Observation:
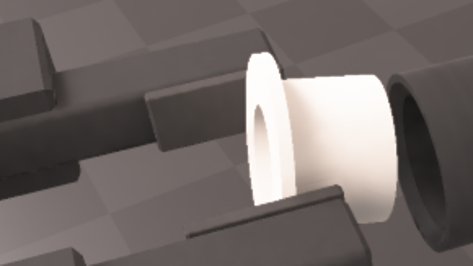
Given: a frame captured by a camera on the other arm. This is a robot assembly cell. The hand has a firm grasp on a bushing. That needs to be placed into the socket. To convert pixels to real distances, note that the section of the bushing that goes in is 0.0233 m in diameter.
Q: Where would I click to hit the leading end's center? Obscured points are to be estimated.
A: [375, 148]

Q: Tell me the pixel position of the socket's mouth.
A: [415, 164]

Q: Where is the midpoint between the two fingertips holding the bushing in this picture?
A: [313, 149]

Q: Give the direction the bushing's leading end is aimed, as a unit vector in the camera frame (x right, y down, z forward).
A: [0.95, -0.11, 0.29]

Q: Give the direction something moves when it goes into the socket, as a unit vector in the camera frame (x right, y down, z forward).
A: [0.94, -0.27, 0.23]

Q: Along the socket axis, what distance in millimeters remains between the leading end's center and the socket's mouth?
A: 7 mm

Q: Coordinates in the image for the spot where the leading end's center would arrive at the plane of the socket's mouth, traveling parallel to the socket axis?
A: [415, 138]

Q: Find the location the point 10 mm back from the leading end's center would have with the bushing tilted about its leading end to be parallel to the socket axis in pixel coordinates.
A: [315, 164]

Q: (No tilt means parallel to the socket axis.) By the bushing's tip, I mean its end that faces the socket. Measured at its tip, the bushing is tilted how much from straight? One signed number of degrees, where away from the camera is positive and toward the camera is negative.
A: +3°

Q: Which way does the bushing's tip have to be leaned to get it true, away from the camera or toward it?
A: Toward

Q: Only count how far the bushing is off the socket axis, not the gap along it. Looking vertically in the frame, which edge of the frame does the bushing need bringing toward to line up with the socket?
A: The bottom edge

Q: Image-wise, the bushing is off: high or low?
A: High

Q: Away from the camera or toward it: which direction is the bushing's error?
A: Toward the camera.

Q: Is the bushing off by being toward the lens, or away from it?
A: Toward the lens, 4 mm.
